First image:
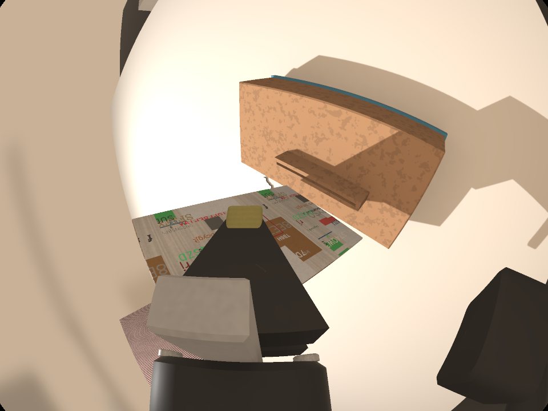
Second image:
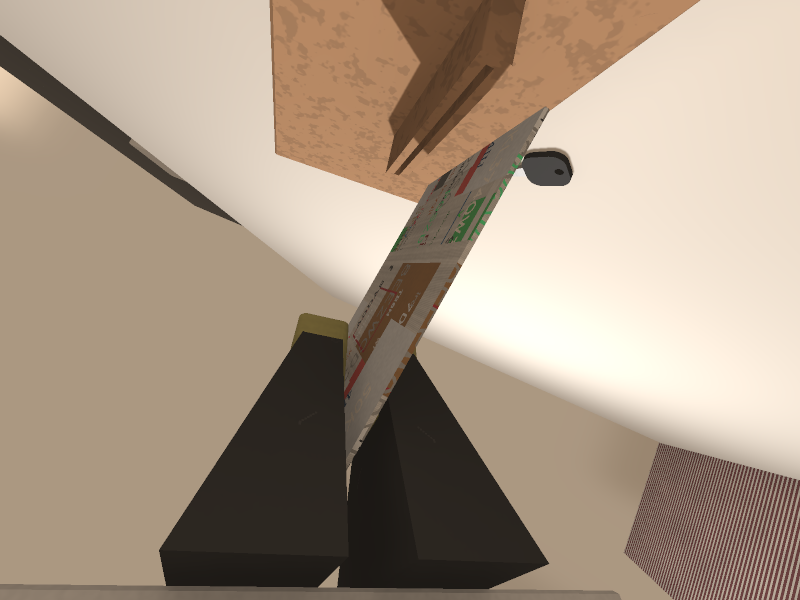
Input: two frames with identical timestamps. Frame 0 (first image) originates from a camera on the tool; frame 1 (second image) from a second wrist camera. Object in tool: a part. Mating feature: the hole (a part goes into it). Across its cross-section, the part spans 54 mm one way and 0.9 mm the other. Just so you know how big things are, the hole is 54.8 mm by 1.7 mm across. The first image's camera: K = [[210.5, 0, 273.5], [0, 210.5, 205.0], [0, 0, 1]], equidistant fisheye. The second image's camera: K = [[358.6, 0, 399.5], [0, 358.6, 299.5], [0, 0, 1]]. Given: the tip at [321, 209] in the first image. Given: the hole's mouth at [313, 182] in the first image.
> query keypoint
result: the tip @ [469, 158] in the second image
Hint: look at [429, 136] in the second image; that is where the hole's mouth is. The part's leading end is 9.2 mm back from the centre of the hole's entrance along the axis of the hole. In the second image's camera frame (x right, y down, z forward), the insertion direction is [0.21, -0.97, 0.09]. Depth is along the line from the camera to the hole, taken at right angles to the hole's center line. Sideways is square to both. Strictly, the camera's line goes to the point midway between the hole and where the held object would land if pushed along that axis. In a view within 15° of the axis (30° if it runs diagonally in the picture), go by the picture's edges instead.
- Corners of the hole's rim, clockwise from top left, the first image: [277, 162], [354, 203], [353, 206], [277, 164]
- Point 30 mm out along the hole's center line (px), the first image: [278, 208]
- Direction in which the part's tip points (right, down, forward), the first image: [0.72, -0.20, 0.66]
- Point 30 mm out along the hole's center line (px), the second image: [404, 250]
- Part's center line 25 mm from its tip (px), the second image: [413, 256]
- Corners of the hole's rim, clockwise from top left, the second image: [484, 66], [492, 70], [399, 174], [394, 173]
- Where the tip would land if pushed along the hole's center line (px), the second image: [477, 120]
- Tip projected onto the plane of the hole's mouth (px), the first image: [329, 201]

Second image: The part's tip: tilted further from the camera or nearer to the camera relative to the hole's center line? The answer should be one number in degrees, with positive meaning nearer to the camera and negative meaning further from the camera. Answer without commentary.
2

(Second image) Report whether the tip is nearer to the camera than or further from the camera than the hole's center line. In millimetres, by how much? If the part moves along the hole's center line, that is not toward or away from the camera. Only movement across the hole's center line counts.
10 mm nearer

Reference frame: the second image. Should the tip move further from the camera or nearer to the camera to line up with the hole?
Further

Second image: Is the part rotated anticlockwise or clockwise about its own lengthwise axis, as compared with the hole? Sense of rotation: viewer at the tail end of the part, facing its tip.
Anticlockwise

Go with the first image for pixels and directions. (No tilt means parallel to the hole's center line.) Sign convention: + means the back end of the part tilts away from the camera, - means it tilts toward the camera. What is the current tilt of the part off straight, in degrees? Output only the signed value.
-10

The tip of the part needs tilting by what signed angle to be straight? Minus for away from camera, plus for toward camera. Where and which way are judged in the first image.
+10°
